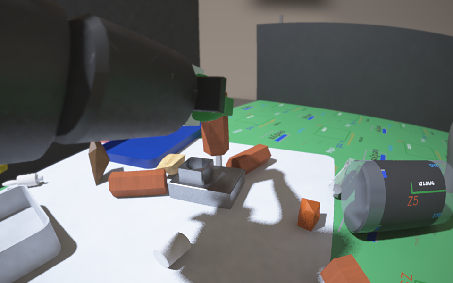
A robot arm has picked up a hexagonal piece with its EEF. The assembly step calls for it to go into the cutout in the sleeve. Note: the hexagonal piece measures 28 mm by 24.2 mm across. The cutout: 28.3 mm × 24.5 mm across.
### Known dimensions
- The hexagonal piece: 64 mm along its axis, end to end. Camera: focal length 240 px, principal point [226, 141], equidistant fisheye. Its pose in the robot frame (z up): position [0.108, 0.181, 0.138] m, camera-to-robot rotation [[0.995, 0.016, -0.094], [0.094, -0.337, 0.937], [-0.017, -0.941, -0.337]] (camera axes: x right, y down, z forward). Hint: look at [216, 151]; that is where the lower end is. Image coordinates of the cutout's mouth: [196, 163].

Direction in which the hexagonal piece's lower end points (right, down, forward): [0.04, 0.92, 0.40]
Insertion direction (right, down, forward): [0.02, 0.94, 0.34]
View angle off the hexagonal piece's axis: 64°
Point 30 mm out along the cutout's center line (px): [194, 136]
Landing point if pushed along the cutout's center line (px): [216, 158]
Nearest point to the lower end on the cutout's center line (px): [195, 156]
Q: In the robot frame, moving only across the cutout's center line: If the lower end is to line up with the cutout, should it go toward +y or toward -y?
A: -y
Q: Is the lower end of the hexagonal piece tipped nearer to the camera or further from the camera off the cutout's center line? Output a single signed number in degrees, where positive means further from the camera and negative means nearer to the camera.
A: +3
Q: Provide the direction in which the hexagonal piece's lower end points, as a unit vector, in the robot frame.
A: [0.02, 0.07, -1.00]
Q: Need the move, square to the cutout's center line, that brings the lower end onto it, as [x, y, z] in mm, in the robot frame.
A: [-19.7, -14.6, 0.0]
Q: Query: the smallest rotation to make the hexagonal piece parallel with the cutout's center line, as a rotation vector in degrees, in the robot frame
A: [-4, 1, 0]
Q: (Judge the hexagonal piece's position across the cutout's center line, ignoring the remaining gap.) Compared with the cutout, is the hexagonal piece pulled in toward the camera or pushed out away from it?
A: Pushed out
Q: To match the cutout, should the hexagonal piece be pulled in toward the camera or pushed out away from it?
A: Pulled in
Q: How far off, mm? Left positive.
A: -22.2 mm
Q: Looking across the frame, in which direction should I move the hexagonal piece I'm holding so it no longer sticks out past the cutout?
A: To the left.
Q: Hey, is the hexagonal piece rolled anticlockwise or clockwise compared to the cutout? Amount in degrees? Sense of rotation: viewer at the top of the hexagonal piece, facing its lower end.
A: 3° clockwise
